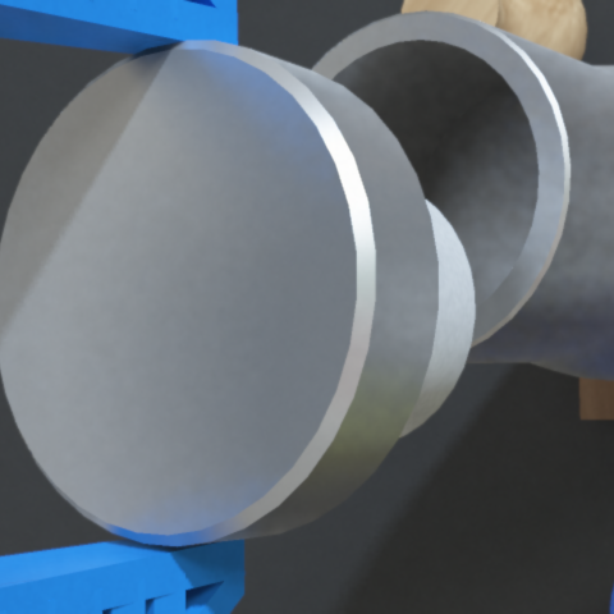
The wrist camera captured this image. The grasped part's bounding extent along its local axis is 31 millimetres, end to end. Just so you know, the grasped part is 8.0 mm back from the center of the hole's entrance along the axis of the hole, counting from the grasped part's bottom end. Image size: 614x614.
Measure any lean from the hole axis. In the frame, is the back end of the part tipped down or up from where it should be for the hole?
up
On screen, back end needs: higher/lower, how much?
Lower, 2°
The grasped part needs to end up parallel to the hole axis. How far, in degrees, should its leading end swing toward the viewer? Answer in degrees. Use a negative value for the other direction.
0
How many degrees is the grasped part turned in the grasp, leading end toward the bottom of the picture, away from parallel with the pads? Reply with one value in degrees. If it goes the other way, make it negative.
+4
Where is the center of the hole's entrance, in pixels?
[402, 187]
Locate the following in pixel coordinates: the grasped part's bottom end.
[354, 312]
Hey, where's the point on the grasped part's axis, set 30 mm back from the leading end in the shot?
[159, 290]
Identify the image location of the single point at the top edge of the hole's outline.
[419, 39]
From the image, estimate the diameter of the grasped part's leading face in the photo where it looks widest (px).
268 px
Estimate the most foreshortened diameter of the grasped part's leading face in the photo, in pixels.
223 px
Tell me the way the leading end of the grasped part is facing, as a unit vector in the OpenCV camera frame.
[0.64, 0.06, 0.77]
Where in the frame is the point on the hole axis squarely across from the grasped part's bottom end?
[361, 180]
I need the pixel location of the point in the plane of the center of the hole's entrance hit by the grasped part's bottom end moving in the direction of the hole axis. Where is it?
[396, 313]
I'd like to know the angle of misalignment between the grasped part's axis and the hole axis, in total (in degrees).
2 degrees
